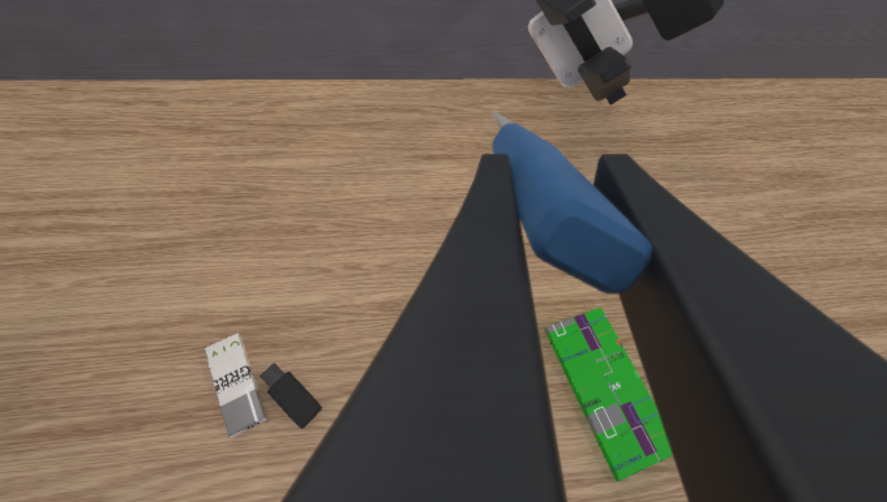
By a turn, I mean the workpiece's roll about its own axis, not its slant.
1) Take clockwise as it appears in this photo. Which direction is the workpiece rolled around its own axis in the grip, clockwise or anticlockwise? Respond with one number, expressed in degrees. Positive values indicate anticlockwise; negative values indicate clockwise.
-30
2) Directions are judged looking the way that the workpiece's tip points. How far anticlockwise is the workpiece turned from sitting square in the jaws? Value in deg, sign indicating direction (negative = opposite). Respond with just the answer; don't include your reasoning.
-30
